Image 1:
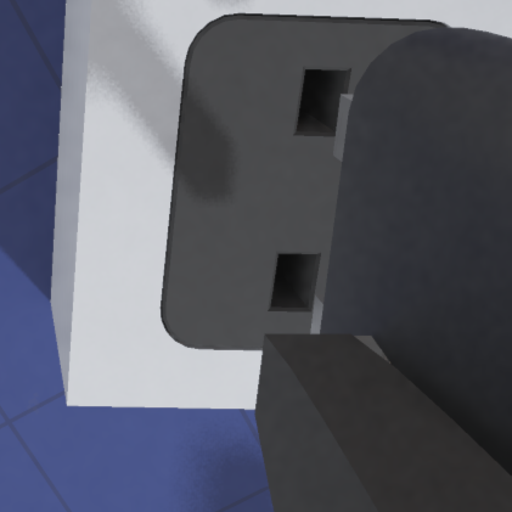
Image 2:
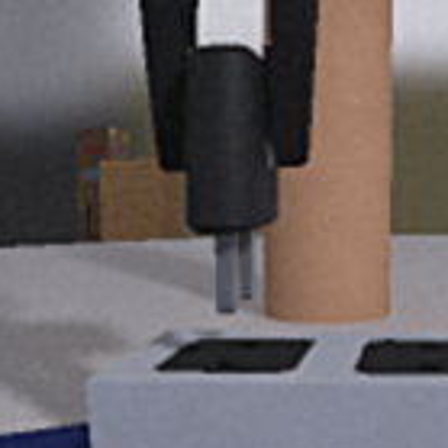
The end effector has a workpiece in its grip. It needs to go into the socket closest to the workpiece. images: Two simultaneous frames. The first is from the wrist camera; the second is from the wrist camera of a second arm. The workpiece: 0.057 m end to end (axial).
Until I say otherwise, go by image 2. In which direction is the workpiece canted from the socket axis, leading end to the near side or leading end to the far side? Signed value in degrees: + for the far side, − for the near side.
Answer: 0
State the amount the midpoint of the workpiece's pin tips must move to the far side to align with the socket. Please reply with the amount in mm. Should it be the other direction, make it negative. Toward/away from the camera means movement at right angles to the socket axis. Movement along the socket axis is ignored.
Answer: 0.2
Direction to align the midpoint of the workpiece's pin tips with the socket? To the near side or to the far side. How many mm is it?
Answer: 0.2 mm to the far side
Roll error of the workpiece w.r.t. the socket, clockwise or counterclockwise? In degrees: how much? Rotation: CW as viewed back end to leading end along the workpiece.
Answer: 2 degrees counterclockwise
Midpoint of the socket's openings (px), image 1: [307, 195]
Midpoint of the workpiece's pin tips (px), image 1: [340, 225]
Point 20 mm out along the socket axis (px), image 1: [364, 247]
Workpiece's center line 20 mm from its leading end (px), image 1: [410, 290]
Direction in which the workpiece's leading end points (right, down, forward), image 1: [-0.03, -0.41, 0.91]
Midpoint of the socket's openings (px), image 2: [238, 353]
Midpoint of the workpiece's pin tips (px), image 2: [237, 304]
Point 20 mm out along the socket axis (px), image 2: [236, 269]
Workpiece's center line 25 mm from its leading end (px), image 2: [236, 196]
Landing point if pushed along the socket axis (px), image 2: [239, 353]
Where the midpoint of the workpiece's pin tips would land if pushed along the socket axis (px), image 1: [309, 196]
